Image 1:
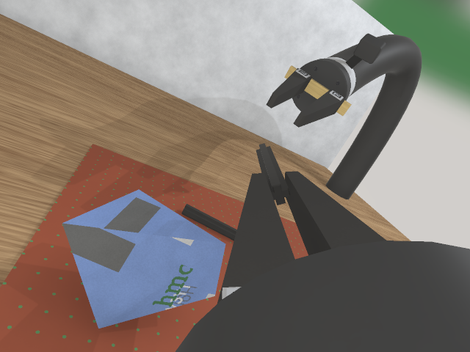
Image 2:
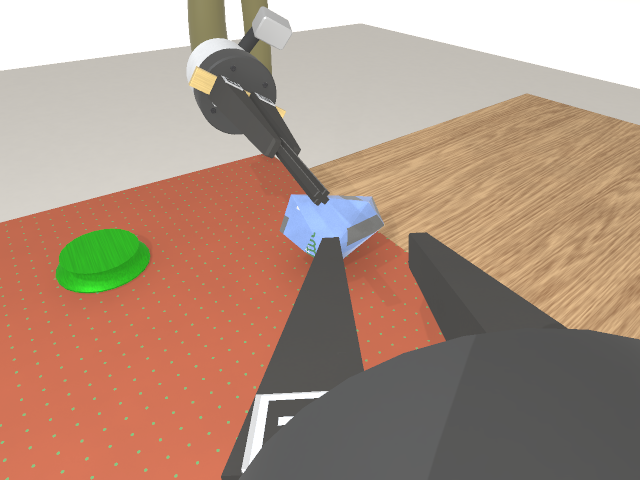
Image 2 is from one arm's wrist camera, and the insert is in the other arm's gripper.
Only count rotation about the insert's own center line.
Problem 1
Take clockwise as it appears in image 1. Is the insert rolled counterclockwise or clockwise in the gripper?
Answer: counterclockwise

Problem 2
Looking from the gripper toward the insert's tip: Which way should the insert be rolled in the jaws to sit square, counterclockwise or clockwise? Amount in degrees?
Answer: 14° clockwise
